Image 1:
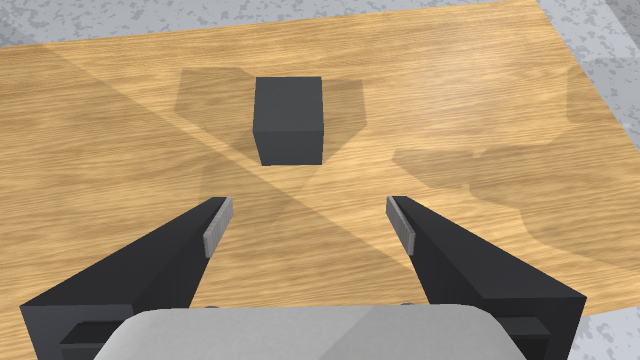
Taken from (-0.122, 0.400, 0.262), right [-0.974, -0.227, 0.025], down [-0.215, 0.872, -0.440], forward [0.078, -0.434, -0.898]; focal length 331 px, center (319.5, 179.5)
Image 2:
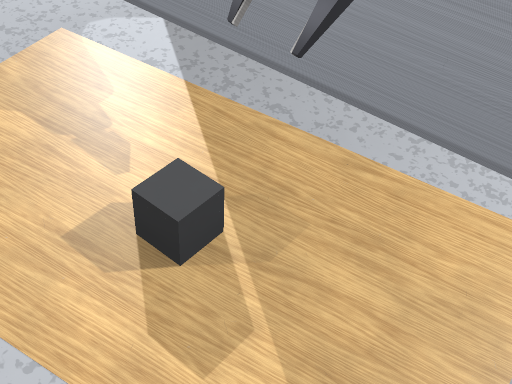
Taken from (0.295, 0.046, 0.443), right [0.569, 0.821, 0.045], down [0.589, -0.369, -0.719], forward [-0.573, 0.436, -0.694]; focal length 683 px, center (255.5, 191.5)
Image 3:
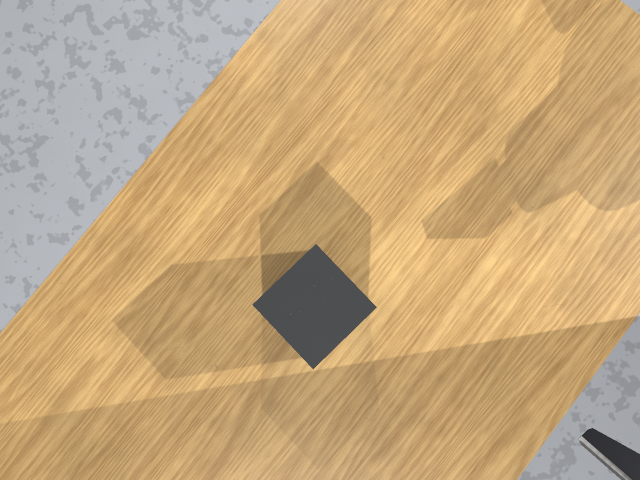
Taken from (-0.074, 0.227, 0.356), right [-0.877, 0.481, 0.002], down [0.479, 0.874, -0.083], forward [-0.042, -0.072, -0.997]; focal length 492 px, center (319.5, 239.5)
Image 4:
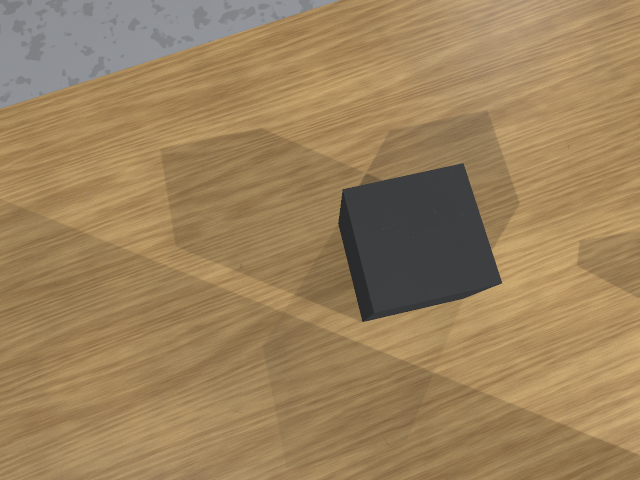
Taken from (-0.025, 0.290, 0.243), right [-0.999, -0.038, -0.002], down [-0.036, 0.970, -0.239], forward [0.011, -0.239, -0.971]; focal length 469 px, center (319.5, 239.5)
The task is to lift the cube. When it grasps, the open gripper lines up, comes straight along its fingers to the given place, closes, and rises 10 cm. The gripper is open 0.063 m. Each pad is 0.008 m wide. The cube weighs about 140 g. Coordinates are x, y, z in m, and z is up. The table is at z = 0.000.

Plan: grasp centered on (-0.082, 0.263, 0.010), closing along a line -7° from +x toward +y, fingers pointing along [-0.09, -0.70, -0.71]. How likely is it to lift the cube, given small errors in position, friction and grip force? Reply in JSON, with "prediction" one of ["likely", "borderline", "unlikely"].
{"prediction": "unlikely"}
